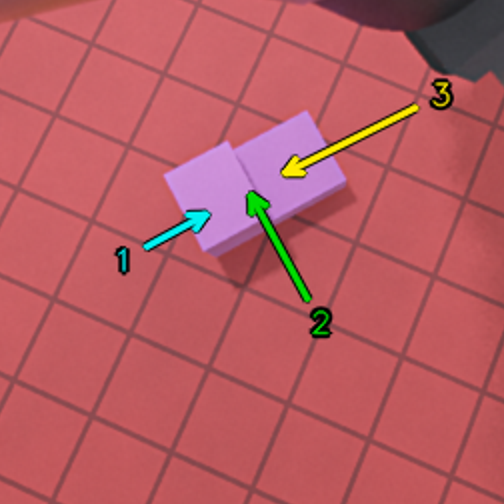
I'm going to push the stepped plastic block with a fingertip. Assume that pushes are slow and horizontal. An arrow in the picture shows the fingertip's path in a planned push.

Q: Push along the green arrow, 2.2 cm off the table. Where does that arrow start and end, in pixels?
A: From [307, 299] to [251, 195]

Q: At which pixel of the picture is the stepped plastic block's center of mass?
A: [248, 188]

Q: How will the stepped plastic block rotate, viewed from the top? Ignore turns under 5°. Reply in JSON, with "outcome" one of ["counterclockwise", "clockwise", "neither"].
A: {"outcome": "neither"}
